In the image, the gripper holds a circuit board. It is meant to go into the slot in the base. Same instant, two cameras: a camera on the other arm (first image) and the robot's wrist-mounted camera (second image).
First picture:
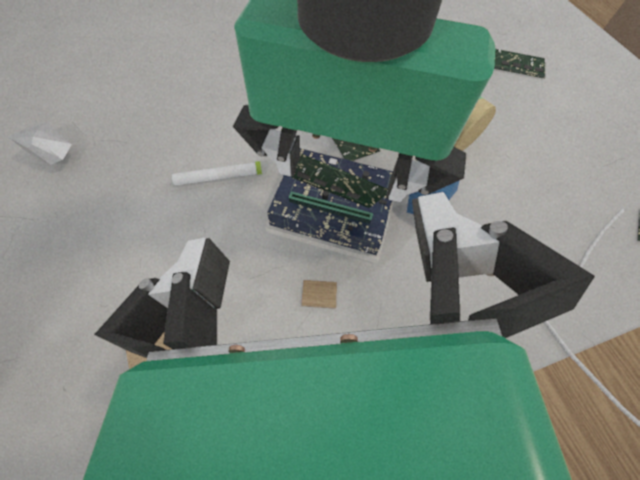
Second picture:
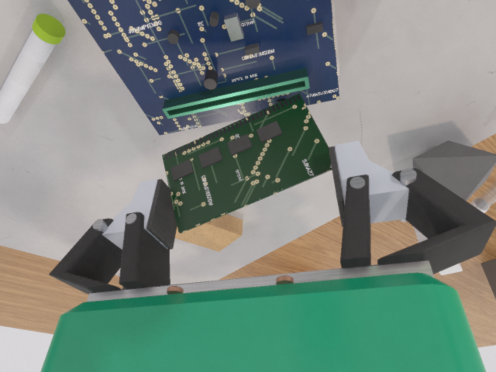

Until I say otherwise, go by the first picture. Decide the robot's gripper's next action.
Tilt the circuit board's rear end 14° left and 14° to the far side, pivoting on its leading end. Move the circuit board 0.07 cm right. Then guide it straight in.
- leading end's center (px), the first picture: [331, 192]
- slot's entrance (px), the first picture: [330, 205]
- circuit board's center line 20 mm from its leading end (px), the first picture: [338, 183]
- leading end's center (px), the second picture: [229, 125]
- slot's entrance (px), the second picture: [233, 99]
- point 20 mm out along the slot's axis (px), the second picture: [230, 127]
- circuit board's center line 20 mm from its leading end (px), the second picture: [241, 159]
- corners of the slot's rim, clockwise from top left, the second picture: [166, 110], [304, 80], [305, 86], [169, 115]
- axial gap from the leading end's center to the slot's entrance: 1.87 cm
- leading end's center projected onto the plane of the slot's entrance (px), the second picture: [231, 99]
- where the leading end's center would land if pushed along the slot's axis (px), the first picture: [329, 205]

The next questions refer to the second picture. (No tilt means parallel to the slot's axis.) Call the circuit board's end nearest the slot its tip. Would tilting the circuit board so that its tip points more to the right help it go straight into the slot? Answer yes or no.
yes

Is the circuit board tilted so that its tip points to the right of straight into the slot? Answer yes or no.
no
